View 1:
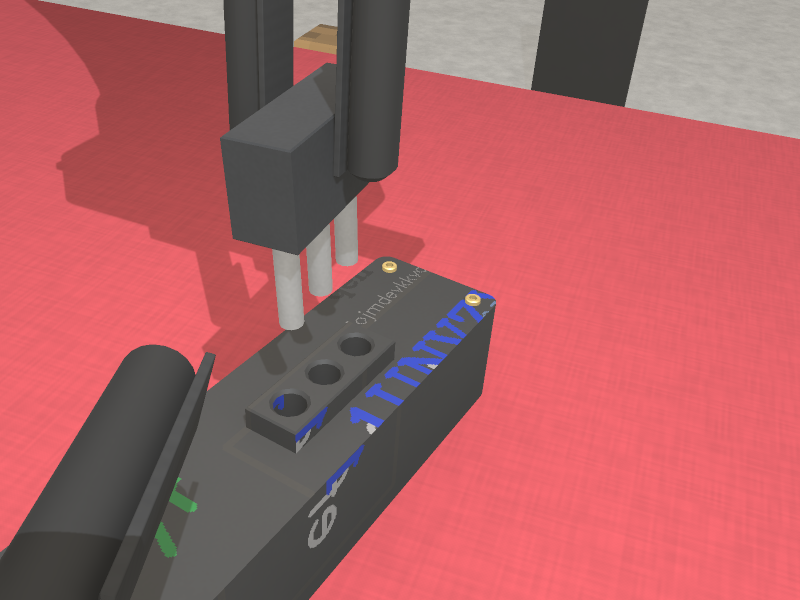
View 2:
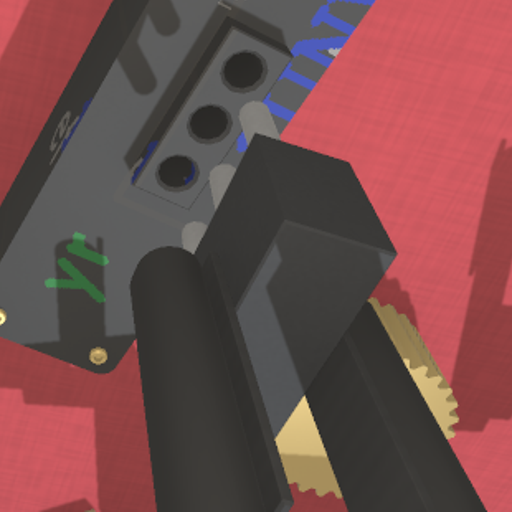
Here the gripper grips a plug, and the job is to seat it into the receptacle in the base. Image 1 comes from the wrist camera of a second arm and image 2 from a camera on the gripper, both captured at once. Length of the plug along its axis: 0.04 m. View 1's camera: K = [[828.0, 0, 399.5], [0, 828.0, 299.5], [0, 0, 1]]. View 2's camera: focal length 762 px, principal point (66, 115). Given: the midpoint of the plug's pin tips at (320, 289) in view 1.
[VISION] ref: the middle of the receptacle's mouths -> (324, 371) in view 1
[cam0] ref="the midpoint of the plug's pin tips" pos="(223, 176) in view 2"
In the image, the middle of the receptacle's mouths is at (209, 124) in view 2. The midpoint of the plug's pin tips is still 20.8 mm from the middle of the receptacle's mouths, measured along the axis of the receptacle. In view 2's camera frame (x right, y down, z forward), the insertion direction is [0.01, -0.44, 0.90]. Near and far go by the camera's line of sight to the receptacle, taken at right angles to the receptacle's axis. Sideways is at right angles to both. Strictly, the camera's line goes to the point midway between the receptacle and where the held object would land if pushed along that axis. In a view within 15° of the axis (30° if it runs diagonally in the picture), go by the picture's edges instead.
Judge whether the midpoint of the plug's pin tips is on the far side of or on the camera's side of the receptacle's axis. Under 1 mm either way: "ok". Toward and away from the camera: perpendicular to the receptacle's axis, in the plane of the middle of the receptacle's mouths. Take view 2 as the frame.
Camera's side

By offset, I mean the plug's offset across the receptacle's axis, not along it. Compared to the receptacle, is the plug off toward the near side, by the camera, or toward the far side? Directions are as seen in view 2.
Toward the near side, 1 mm.

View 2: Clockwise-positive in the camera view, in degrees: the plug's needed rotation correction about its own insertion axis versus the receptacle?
8.8°

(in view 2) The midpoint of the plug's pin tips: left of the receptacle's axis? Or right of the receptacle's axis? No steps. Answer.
Left

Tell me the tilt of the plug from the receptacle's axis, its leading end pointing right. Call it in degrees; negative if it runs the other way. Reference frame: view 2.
2.9

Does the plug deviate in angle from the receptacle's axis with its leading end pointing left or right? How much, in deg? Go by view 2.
Right, 2.9°

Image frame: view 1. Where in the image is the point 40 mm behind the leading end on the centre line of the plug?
(310, 103)

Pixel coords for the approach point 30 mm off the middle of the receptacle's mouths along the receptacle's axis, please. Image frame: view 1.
(325, 254)

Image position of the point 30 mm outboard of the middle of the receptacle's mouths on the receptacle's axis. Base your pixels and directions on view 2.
(240, 213)

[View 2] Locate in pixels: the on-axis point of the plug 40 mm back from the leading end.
(267, 358)

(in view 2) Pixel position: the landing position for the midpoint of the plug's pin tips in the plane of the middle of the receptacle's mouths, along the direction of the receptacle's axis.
(204, 119)

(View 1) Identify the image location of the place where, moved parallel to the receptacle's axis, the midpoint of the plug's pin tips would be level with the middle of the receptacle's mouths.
(320, 368)
